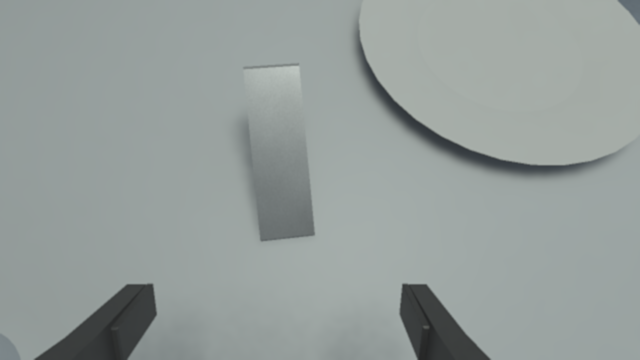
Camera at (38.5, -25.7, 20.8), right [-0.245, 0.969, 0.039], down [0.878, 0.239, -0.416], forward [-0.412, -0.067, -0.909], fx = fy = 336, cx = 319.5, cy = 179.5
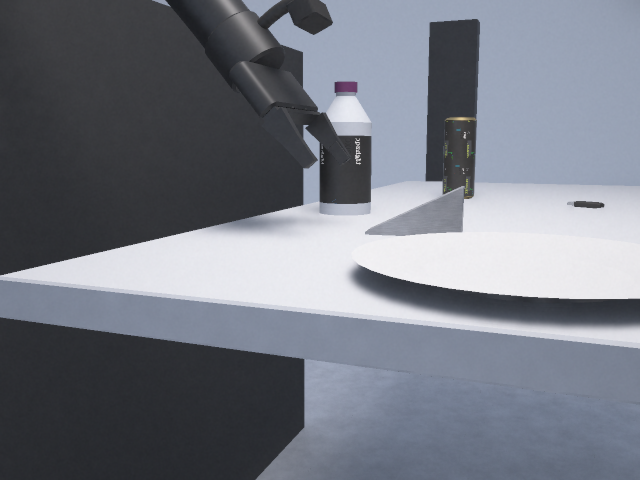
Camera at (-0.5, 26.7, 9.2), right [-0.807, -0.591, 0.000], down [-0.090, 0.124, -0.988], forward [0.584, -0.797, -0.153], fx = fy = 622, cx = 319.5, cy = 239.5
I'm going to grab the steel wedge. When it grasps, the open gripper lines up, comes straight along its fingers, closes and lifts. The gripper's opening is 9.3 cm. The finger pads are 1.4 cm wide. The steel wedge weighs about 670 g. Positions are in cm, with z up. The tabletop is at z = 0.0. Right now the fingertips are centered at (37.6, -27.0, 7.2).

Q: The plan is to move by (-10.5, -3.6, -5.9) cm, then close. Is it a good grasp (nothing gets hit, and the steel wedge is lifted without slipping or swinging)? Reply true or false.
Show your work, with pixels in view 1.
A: Open fingertips: (210, 133) and (348, 135)
Their height above the table: 1.2 cm
Way in: clear.
The fingers overlap it by 2.5 cm from their tips.
Width at the pads: 3.6 cm
Once gripped, the pads press on it about 5° from head-on.
Weight: about 670 g
Center of mass: (278, 139)
The pads can hold that.
Answer: true

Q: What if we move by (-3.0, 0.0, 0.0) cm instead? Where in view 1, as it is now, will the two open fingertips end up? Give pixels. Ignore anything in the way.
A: (187, 225) and (410, 226)

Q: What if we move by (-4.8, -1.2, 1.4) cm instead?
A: (167, 165) and (398, 168)

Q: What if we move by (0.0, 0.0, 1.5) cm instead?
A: (138, 294) and (411, 294)

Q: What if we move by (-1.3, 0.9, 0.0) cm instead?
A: (193, 272) and (428, 272)
